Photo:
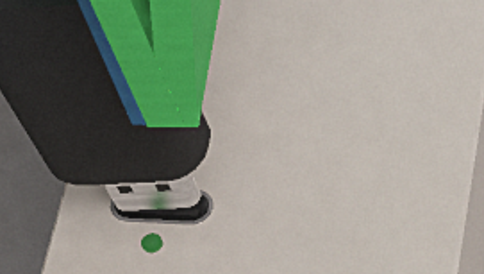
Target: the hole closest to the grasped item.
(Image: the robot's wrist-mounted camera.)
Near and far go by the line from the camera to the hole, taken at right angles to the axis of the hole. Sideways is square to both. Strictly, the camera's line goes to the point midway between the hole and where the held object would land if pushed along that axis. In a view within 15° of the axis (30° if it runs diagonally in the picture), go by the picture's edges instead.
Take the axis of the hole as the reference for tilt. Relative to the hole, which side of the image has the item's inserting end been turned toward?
Right

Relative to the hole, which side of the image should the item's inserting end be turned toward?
Left

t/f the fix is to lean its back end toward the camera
true

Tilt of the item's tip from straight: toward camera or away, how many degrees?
Toward, 5°

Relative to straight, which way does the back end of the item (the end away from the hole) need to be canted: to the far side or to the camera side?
Camera side

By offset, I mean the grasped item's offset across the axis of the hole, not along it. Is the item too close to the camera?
Yes.

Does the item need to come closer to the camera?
No.

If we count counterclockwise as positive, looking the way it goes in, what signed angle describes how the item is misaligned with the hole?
3°

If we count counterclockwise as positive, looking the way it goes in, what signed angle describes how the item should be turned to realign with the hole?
-3°
